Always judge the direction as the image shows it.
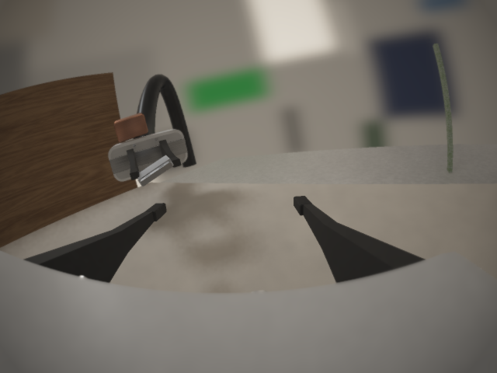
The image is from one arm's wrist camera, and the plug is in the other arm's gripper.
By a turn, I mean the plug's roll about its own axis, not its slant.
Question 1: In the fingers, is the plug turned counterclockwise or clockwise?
counterclockwise
